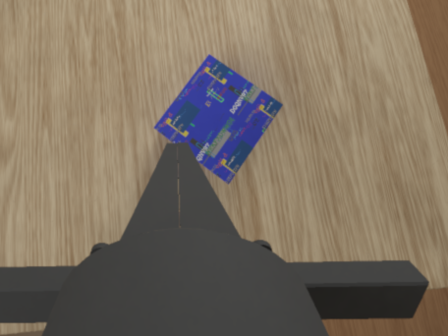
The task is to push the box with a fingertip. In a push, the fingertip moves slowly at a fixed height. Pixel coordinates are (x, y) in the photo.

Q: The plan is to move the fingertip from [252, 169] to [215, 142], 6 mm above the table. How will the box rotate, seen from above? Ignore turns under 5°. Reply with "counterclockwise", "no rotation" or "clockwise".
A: clockwise
